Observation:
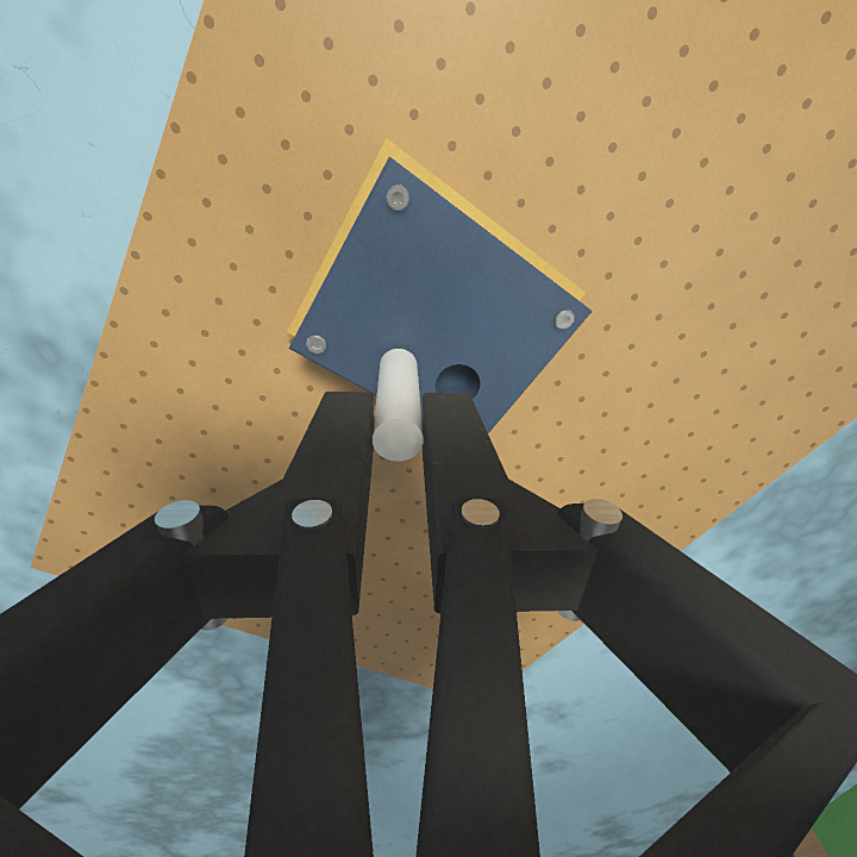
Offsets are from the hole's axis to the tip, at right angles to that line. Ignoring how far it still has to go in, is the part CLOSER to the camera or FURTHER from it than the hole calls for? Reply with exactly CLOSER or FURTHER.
CLOSER

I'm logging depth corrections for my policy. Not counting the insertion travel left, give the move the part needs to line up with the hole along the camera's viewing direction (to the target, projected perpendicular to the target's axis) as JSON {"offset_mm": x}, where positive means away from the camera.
{"offset_mm": 8.7}

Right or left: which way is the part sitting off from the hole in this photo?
left
